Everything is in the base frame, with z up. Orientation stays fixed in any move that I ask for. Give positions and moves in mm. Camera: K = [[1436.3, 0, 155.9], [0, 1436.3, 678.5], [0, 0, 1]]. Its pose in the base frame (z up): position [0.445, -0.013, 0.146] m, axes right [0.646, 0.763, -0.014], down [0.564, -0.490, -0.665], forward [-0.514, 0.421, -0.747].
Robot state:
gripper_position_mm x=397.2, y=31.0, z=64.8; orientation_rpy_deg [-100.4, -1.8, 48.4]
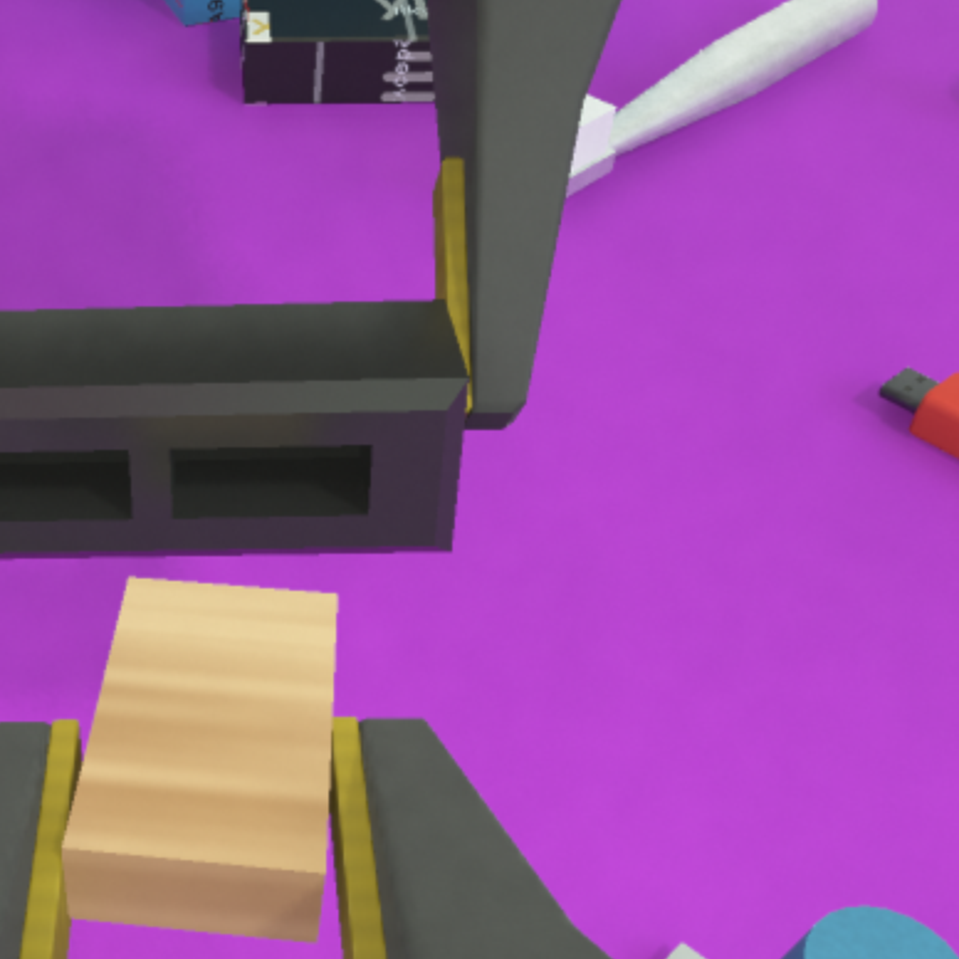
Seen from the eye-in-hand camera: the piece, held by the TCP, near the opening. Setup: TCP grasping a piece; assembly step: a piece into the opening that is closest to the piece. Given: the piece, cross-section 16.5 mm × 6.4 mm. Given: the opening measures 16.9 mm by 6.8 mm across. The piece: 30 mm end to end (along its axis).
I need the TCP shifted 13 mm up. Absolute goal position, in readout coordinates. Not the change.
x=397.2, y=31.0, z=77.8
